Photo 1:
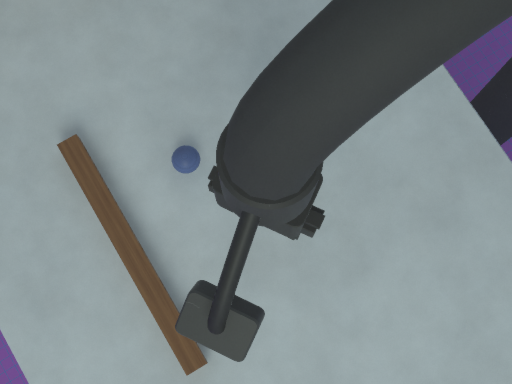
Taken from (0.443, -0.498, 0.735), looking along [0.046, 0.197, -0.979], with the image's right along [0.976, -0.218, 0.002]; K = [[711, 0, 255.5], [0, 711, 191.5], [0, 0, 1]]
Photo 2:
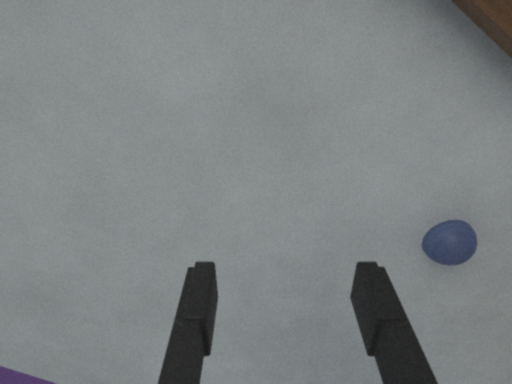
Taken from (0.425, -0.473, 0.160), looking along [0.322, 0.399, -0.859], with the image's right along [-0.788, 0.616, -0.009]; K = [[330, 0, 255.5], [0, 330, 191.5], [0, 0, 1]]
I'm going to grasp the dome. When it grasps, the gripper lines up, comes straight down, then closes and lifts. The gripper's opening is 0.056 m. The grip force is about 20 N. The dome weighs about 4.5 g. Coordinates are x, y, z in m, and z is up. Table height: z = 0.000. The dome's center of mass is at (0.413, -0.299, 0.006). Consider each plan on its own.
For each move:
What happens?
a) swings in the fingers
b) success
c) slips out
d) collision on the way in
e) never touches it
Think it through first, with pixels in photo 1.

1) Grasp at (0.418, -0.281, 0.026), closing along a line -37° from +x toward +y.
Open fingertips: (160, 124) and (209, 146)
Their height above the table: 0.026 m
Way in: clear.
Between the pads: nothing. They close 0.013 m short of it.
Answer: e

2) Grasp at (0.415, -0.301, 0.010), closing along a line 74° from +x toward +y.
Open fingertips: (185, 183) and (189, 132)
Their height above the table: 0.010 m
Way in: clear.
The fingers overlap it by 0.006 m from their tips.
They meet a corner or a slope.
That's too steep for friction to hold.
Answer: c
